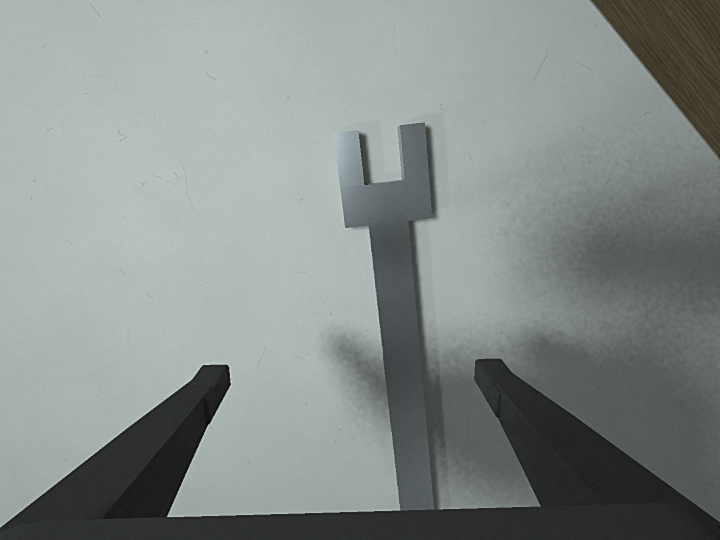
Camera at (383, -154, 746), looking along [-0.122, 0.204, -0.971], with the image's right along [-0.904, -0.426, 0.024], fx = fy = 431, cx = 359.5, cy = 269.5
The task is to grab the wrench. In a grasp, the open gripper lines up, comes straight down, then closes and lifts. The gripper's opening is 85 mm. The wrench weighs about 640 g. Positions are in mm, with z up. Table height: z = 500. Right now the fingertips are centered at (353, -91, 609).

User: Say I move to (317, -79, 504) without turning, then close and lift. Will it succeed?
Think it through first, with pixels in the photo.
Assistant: Open fingertips: (325, 331) and (466, 328)
Their height above the table: 4 mm
Way in: clear.
The fingers overlap it by 9 mm from their tips.
Width at the pads: 21 mm
Once gripped, the pads press on it about 5° from head-on.
Weight: about 640 g
Center of mass: (398, 334), 2 mm horizontally from the middle of where it's gripped
The pads can hold that.
Answer: Yes.
